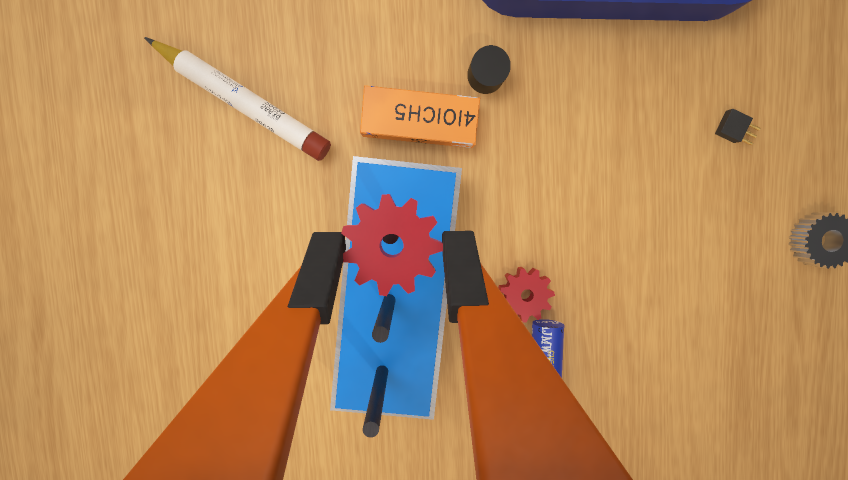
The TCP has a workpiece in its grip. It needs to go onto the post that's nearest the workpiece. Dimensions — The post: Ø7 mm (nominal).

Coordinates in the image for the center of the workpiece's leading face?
(392, 243)
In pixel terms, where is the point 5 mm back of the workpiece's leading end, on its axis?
(392, 244)
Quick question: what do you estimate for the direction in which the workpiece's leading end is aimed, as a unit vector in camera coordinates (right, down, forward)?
[-0.02, -0.09, 1.00]
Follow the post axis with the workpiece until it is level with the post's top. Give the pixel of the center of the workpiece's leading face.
(395, 239)
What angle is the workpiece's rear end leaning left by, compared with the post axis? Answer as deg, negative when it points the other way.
0
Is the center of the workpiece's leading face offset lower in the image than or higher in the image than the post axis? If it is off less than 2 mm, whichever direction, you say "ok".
ok
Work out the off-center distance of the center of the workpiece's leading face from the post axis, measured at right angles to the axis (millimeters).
2.5 mm
